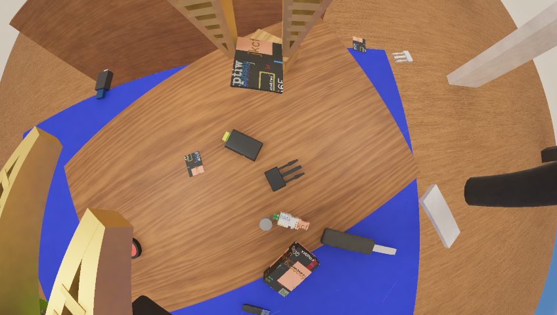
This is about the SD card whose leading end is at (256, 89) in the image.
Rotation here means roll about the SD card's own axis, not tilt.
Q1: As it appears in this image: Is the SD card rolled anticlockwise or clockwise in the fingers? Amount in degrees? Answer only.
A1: 16.4° clockwise
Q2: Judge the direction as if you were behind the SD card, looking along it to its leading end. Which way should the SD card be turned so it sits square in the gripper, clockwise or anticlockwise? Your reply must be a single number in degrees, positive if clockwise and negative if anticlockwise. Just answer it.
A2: +16.4
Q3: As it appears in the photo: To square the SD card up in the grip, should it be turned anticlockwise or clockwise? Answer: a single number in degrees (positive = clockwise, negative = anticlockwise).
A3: -16.4
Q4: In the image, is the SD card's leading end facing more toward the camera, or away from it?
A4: toward
